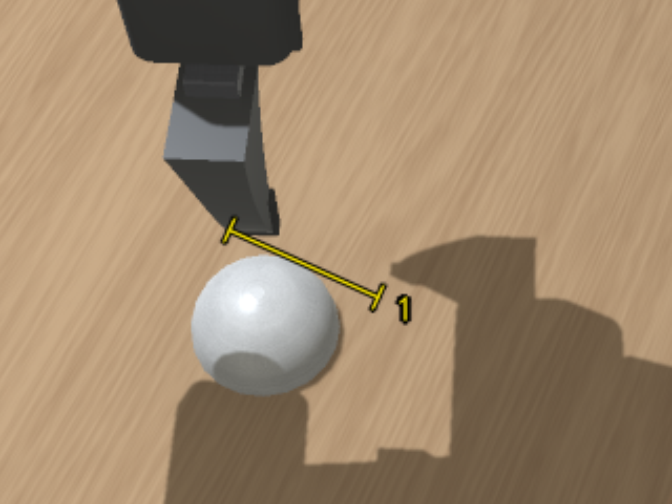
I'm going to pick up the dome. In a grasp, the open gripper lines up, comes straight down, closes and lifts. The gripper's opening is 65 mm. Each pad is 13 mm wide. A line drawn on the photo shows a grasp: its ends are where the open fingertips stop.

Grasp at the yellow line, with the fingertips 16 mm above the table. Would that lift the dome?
No
